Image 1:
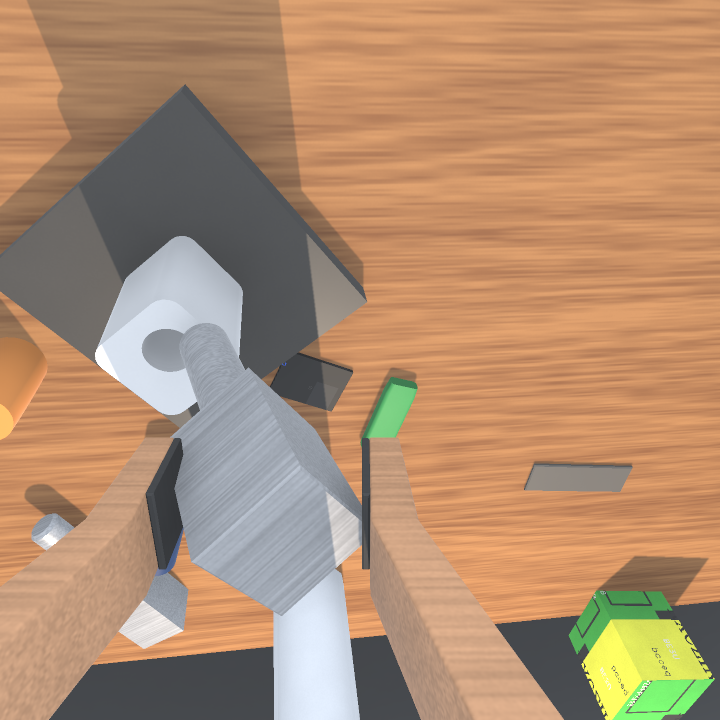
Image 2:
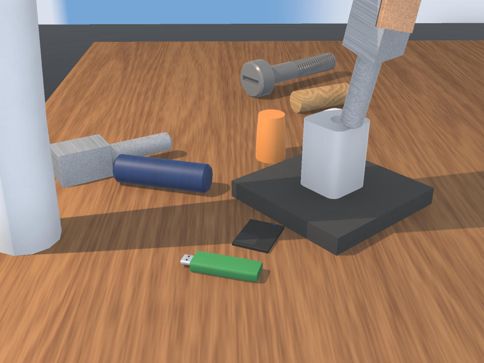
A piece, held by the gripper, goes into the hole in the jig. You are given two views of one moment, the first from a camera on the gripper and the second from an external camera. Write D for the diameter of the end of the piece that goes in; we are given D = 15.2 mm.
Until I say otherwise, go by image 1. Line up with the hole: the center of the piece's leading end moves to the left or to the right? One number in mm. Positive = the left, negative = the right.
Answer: 10.0

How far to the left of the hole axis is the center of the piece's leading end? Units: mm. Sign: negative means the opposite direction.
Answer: -10.0

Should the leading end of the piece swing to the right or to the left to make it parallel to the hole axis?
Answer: Right

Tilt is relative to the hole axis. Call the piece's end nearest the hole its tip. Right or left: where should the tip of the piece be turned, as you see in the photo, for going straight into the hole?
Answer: right

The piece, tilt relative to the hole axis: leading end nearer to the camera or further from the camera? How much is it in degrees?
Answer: Further, 10 degrees

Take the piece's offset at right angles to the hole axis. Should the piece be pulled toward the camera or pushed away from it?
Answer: pushed

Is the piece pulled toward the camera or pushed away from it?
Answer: pulled

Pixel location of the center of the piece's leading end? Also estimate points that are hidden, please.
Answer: (203, 343)

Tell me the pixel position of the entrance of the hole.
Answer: (168, 350)

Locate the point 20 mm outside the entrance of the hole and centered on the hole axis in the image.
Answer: (159, 388)

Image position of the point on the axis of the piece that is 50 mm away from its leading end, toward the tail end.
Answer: (239, 426)

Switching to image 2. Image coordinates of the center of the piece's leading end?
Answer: (351, 123)

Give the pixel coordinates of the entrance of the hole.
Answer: (342, 119)

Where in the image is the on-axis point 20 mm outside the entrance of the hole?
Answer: (344, 91)

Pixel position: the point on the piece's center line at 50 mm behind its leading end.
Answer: (370, 55)

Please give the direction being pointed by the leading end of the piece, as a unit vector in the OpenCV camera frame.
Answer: [-0.11, 0.74, 0.66]

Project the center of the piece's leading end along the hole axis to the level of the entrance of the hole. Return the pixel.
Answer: (350, 125)

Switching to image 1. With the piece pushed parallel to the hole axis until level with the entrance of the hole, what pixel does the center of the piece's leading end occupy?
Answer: (204, 340)
